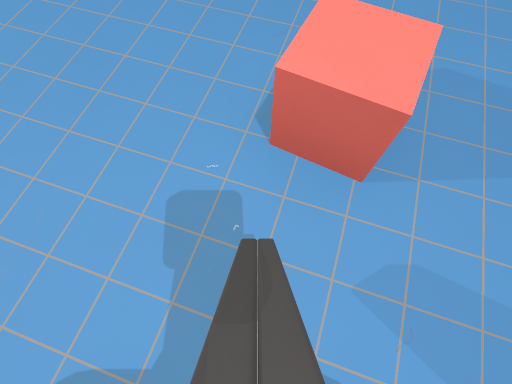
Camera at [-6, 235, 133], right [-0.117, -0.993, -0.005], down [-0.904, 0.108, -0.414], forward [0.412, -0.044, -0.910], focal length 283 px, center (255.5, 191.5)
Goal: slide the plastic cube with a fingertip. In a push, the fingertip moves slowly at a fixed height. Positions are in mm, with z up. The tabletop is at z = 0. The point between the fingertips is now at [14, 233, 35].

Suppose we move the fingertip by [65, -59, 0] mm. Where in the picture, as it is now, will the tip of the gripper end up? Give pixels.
[369, 95]

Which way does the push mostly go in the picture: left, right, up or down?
up

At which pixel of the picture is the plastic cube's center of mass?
[344, 93]

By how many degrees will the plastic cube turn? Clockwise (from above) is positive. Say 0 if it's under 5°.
-28
